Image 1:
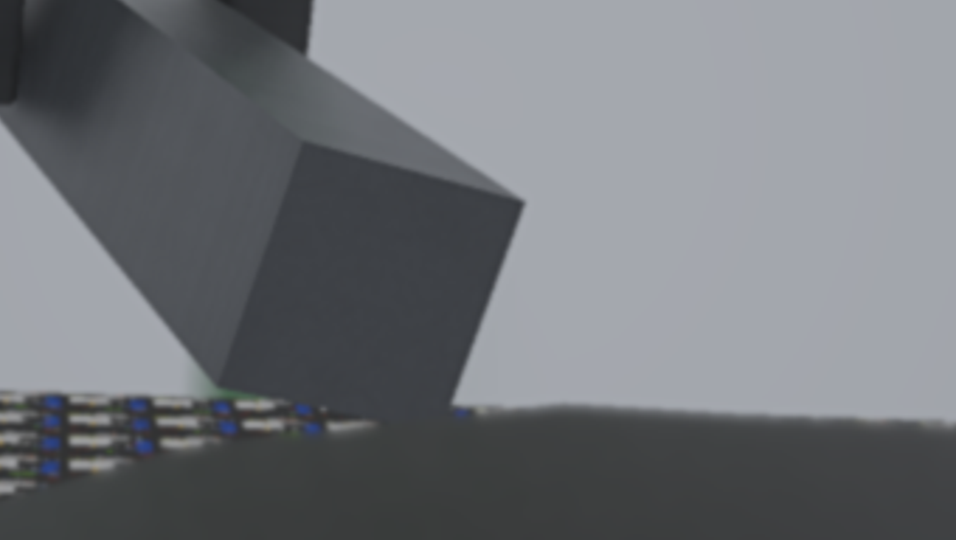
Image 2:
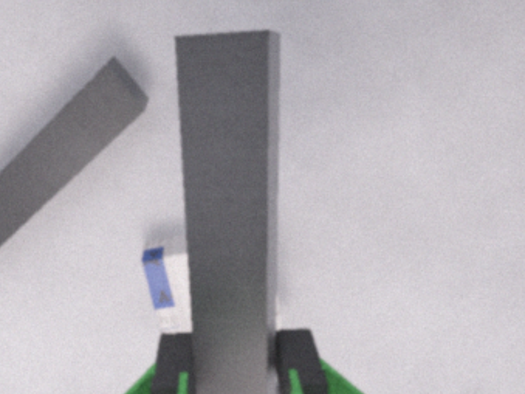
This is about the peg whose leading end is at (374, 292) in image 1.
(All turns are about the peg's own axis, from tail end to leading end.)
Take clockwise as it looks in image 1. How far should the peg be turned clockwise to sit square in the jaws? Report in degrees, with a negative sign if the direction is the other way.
-12

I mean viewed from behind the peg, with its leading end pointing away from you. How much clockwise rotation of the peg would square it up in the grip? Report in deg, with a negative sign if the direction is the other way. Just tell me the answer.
+12

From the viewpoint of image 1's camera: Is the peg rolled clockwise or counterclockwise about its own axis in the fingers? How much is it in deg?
12 degrees clockwise

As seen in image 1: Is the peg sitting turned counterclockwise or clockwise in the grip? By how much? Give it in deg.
12 degrees clockwise
